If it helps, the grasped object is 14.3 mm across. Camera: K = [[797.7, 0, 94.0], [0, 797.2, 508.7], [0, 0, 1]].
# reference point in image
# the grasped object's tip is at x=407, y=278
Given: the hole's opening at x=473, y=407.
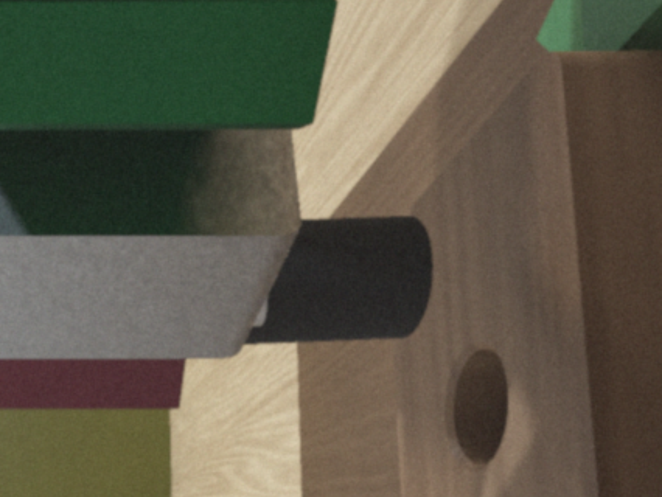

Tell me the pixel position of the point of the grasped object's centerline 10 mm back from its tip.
x=326, y=281
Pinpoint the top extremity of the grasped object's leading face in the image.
x=409, y=216
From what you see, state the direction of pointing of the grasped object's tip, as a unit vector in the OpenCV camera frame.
[1.00, -0.05, 0.05]
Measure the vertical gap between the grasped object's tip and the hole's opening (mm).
12.5
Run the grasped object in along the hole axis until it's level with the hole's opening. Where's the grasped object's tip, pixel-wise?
x=509, y=276
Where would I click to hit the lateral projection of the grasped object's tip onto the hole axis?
x=380, y=409
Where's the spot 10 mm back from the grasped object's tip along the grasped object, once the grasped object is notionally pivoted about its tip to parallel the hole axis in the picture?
x=325, y=279
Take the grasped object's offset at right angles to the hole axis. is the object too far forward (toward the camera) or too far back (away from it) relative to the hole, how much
too far forward, 6.4 mm
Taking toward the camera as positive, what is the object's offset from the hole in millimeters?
6.4 mm
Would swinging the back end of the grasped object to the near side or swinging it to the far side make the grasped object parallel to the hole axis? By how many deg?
2° to the far side
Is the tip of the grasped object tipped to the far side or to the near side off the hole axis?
Far side
